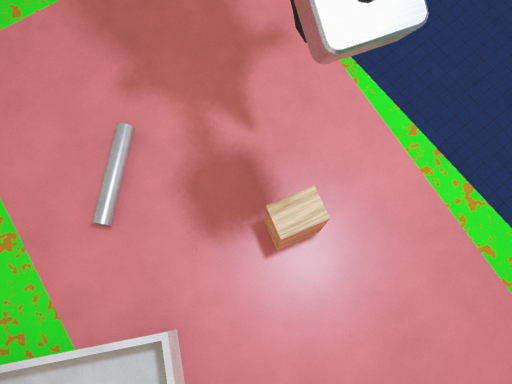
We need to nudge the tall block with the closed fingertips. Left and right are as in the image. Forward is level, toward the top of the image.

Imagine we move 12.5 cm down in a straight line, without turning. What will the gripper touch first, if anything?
Nothing
